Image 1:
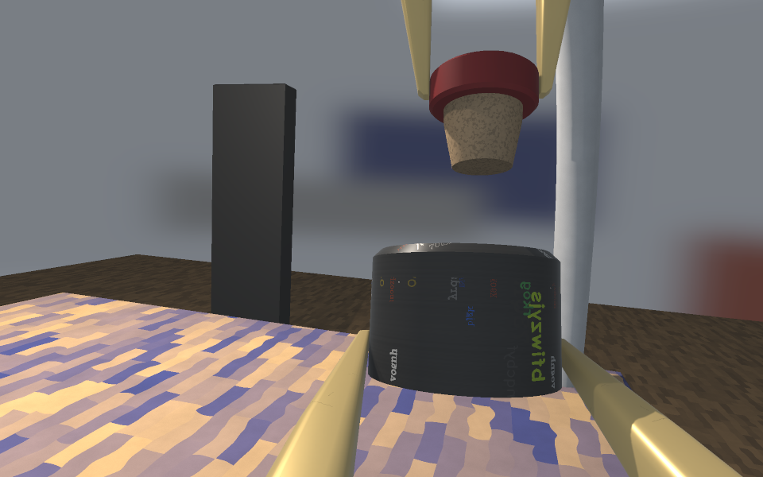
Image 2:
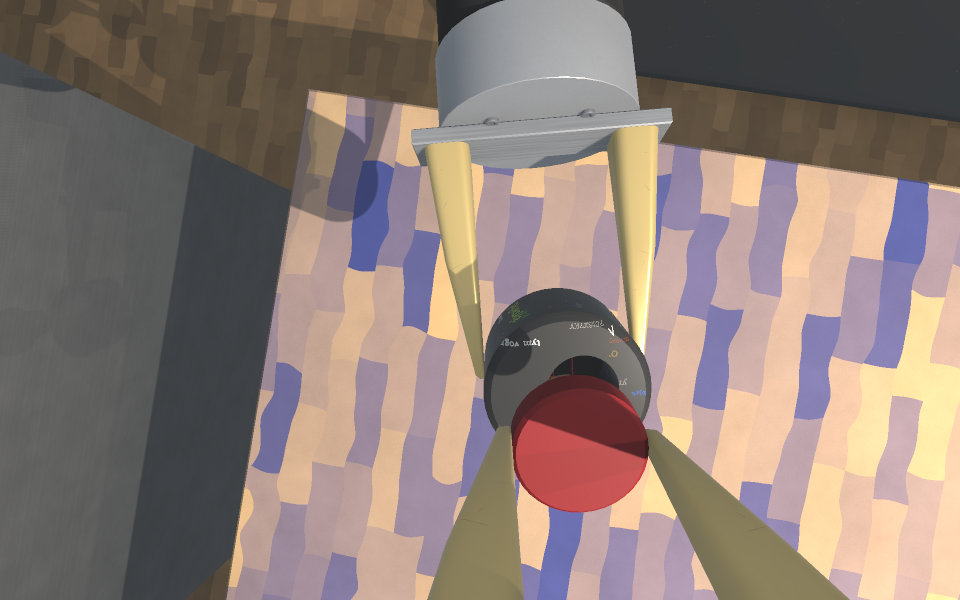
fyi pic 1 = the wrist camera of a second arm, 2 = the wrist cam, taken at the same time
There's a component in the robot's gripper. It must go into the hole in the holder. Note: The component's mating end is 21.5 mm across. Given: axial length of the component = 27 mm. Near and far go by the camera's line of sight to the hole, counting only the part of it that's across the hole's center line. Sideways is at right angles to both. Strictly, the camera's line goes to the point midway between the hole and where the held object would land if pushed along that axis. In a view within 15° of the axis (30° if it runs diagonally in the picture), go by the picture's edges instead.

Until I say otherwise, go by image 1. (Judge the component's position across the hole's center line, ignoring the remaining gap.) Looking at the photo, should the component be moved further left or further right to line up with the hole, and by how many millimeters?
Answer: Further left, 9.1 mm
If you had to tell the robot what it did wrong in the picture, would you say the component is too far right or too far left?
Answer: I'd say it's too far right.
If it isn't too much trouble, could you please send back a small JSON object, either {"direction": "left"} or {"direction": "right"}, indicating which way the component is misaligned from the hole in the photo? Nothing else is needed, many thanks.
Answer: {"direction": "right"}
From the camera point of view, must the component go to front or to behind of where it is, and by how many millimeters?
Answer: To behind, 5.1 mm
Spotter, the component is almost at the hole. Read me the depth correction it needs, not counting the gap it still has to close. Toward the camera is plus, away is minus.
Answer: -5.1 mm
